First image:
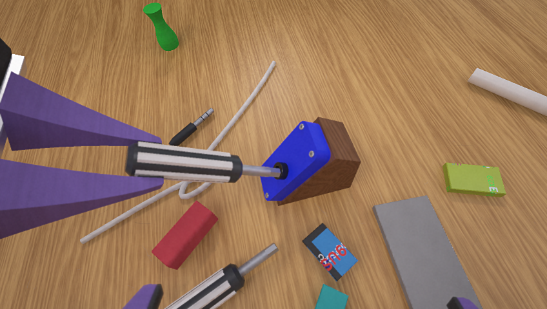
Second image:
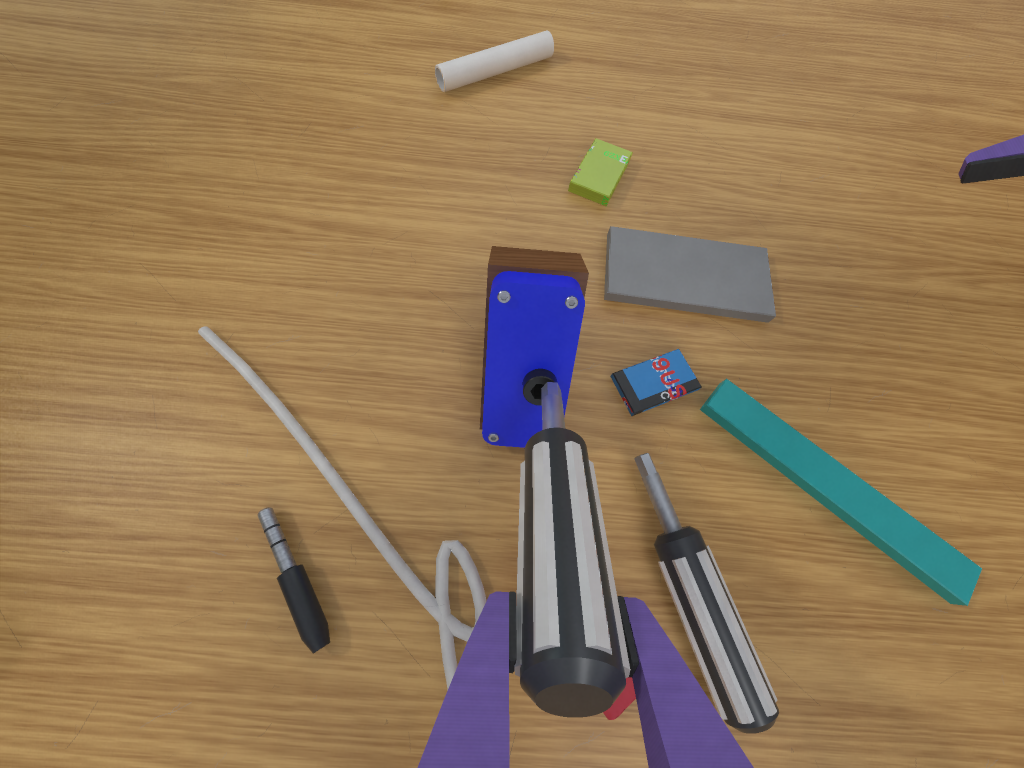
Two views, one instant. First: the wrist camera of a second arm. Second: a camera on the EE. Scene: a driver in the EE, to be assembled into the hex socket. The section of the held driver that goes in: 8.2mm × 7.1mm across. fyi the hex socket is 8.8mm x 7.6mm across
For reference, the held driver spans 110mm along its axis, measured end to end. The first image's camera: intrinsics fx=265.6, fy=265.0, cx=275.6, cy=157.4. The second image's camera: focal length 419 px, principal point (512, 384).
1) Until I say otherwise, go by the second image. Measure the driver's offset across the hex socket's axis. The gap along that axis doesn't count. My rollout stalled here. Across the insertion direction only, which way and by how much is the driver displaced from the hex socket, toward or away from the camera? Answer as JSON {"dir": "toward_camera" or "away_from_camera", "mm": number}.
{"dir": "toward_camera", "mm": 2.0}
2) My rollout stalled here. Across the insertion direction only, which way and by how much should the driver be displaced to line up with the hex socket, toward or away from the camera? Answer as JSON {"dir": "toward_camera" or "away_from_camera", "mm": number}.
{"dir": "away_from_camera", "mm": 2.0}
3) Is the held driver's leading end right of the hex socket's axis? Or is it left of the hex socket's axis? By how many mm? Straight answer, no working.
right, 4.5 mm
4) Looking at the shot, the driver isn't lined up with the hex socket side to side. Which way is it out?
Right
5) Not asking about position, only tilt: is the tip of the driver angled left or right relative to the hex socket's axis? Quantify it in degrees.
right, 1°
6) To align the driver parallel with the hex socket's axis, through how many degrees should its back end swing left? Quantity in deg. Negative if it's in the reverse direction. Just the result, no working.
-1
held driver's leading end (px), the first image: (278, 172)
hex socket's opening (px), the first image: (277, 170)
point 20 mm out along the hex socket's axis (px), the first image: (256, 169)
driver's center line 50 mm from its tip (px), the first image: (220, 167)
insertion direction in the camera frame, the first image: [0.83, 0.09, 0.55]
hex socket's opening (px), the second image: (540, 391)
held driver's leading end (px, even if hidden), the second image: (551, 388)
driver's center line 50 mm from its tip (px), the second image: (557, 475)
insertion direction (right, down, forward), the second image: [0.02, -0.54, 0.84]
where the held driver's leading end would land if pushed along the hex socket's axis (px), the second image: (550, 386)
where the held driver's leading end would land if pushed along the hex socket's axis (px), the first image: (279, 173)
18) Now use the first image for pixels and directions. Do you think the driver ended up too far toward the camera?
Yes
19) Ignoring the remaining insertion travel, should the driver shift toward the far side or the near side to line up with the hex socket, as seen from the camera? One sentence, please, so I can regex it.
It should shift toward the far side.
